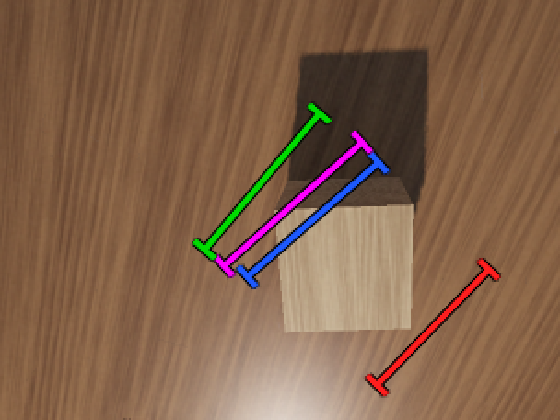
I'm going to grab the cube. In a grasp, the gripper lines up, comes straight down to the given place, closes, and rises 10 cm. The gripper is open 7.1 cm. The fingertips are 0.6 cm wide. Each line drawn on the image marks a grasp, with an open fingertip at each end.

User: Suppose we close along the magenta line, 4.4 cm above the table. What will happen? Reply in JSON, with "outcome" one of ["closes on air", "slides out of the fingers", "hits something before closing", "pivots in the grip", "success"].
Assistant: {"outcome": "slides out of the fingers"}
